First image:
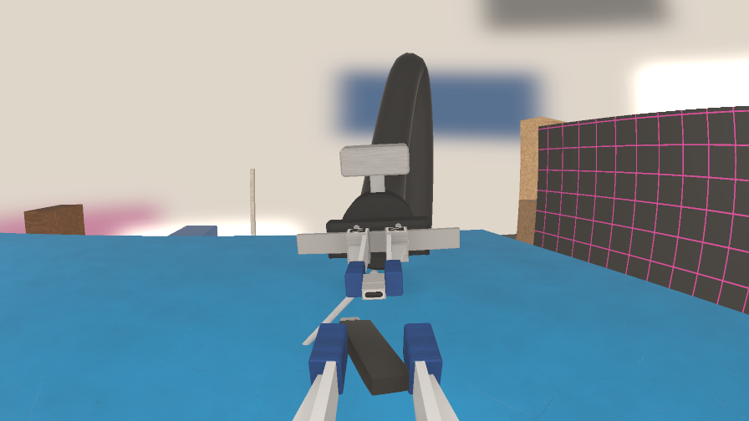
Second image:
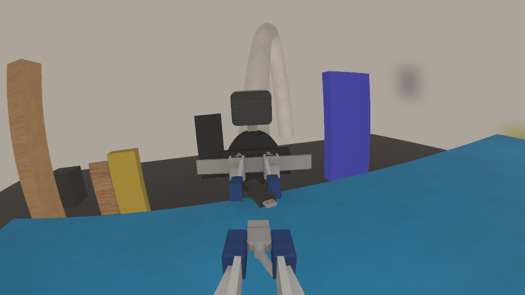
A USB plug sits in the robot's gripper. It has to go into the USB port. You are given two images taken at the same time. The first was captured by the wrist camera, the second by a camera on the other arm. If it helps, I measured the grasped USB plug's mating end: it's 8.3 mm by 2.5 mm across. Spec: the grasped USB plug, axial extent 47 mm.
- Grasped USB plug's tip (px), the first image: (349,319)
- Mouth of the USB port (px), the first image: (373,294)
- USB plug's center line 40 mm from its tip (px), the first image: (383,372)
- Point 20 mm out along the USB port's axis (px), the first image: (373,313)
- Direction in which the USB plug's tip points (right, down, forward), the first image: [-0.33, -0.12, 0.94]
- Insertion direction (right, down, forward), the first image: [0.00, -0.15, 0.99]
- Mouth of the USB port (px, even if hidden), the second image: (258,224)
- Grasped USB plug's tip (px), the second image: (271,205)
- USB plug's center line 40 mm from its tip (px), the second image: (252,186)
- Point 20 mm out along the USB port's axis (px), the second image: (257,209)
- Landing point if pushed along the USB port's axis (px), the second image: (275,223)
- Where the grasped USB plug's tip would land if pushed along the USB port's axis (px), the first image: (353,295)
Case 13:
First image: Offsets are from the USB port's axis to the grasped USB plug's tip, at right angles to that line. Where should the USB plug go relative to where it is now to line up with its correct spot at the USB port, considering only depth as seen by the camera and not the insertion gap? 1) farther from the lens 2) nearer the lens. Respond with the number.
2
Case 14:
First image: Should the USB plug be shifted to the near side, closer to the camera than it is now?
Yes
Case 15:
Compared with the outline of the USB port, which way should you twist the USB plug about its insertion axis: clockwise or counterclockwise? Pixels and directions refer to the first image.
Twist it counterclockwise.
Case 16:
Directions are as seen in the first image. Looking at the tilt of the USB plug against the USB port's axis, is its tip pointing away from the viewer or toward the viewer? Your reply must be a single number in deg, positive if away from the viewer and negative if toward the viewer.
4
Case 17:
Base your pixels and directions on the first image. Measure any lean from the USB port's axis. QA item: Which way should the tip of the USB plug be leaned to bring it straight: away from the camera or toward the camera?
The tip should be leaned 4° toward the camera.
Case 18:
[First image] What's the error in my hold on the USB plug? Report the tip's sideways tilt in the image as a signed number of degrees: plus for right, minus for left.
-19°
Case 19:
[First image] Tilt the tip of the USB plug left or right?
Right
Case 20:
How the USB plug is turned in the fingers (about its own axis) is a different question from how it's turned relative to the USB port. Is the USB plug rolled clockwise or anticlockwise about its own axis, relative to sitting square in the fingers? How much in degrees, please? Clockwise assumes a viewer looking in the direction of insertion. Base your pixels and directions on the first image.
Clockwise, 6 degrees
